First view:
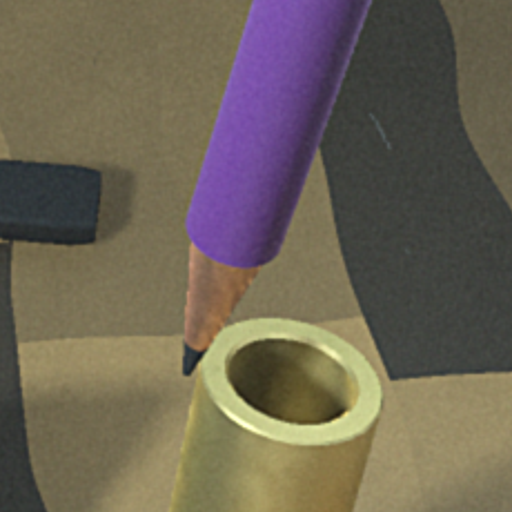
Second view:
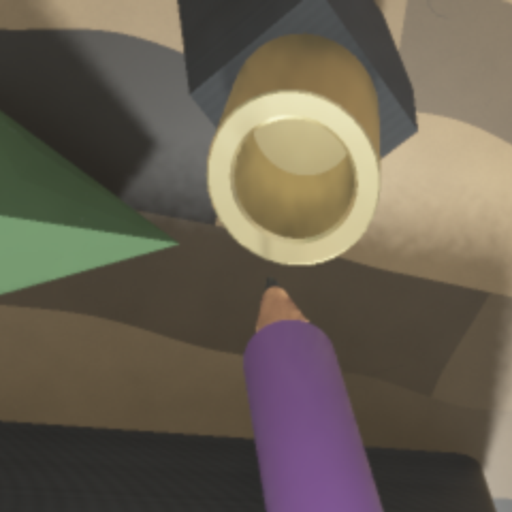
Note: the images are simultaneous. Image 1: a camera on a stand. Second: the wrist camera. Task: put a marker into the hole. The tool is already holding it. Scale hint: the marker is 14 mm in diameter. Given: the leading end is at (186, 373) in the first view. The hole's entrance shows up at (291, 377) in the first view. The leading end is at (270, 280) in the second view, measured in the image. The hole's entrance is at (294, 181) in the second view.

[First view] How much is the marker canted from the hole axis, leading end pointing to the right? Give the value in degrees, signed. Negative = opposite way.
-5
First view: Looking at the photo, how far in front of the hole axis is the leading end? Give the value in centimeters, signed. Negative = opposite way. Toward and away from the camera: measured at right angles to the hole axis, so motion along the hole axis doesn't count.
0.68
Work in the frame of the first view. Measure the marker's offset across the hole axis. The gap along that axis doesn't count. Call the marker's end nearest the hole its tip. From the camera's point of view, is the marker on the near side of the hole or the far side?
The near side.
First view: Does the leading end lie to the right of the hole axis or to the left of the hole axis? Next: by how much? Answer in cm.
left, 1.58 cm
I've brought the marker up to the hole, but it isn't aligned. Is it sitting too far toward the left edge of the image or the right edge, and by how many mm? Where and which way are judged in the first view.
The left edge, 15.8 mm
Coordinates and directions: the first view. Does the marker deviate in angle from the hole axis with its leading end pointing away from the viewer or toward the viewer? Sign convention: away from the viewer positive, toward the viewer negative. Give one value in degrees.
8
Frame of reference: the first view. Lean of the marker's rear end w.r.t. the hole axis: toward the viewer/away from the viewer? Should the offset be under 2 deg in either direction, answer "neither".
toward
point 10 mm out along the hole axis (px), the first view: (303, 328)
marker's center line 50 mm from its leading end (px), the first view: (265, 137)
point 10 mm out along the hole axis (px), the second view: (290, 201)
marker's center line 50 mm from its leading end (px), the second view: (303, 422)
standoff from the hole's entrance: 0.13 cm
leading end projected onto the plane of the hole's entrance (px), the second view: (271, 277)
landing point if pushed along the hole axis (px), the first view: (185, 379)
